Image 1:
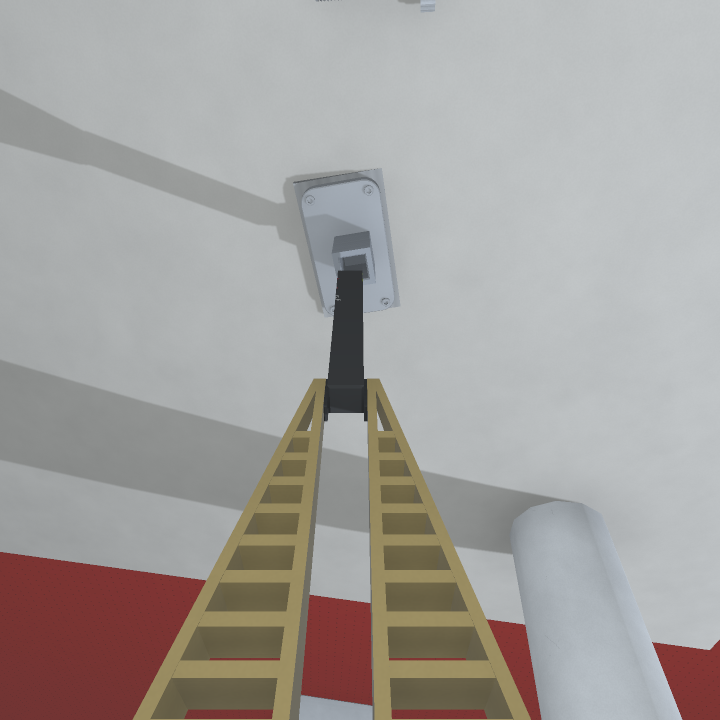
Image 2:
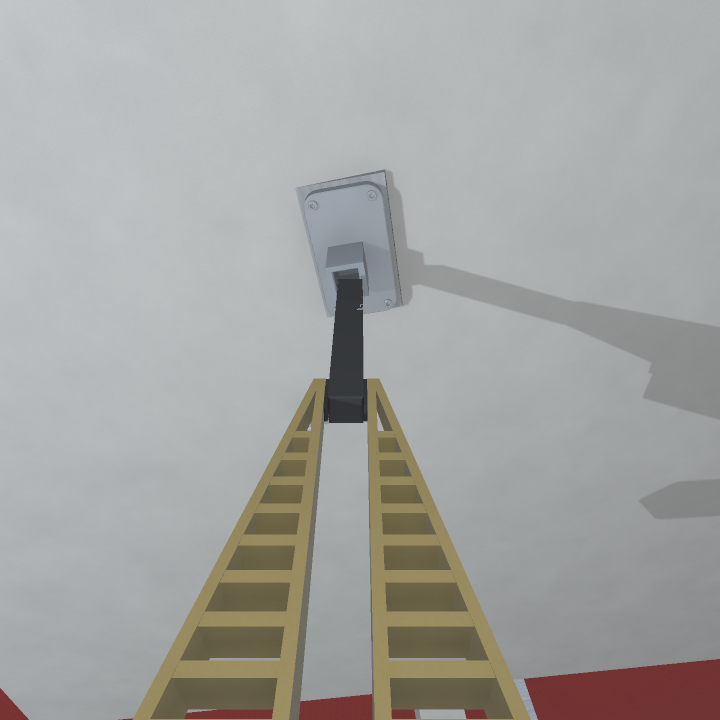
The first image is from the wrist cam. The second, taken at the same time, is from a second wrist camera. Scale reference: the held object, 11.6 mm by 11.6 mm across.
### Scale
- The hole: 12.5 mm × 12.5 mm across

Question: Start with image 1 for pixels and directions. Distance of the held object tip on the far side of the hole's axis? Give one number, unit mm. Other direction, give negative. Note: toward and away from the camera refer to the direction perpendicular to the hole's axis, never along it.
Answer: 1.9
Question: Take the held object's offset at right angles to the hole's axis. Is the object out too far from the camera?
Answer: Yes
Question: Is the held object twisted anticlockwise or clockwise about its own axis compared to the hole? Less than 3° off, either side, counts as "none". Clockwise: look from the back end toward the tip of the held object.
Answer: clockwise
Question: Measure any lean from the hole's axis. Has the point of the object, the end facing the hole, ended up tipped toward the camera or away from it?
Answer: Toward the camera
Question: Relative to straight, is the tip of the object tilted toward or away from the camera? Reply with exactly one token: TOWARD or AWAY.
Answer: TOWARD
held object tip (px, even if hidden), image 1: (350, 281)
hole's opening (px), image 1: (354, 268)
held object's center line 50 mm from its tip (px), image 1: (348, 336)
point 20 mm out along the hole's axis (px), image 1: (353, 285)
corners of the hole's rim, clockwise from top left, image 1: (339, 258), (364, 254), (368, 278), (344, 282)
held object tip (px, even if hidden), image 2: (350, 289)
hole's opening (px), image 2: (347, 282)
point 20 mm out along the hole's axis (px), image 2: (347, 301)
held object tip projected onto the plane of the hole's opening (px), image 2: (350, 278)
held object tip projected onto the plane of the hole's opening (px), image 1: (351, 272)
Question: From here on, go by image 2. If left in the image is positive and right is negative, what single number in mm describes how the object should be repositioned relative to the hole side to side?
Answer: +1.5 mm
